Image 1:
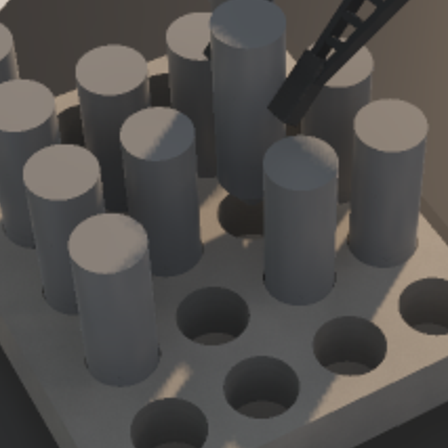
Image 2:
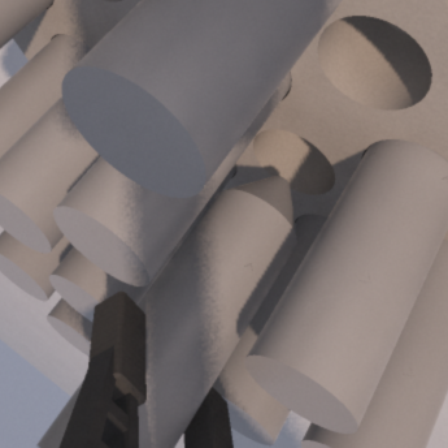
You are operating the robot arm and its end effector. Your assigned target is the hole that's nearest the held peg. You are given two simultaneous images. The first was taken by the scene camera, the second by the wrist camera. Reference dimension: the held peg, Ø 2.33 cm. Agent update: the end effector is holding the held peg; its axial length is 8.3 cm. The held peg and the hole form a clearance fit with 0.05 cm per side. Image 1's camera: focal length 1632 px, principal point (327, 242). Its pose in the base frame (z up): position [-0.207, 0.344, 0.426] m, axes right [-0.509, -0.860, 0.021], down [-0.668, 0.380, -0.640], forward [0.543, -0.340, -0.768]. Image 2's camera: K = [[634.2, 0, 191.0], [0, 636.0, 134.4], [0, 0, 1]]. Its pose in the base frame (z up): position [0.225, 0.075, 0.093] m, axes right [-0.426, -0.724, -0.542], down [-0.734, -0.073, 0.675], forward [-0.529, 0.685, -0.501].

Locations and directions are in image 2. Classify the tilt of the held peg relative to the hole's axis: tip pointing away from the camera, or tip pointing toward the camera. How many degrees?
0°
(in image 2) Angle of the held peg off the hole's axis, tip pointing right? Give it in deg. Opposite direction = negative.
0
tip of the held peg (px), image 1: (252, 200)
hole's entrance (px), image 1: (251, 213)
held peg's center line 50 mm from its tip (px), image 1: (249, 97)
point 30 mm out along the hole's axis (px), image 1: (250, 154)
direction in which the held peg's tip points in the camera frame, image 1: [-0.02, 0.64, 0.77]
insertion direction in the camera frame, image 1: [-0.02, 0.64, 0.77]
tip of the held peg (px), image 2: (281, 181)
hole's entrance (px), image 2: (292, 163)
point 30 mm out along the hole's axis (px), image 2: (235, 249)
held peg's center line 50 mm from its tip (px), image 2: (175, 342)
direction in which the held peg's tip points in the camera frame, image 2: [0.54, -0.68, 0.50]
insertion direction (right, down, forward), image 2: [0.54, -0.68, 0.50]
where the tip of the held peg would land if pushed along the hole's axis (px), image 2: (293, 163)
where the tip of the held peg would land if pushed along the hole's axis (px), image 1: (252, 213)
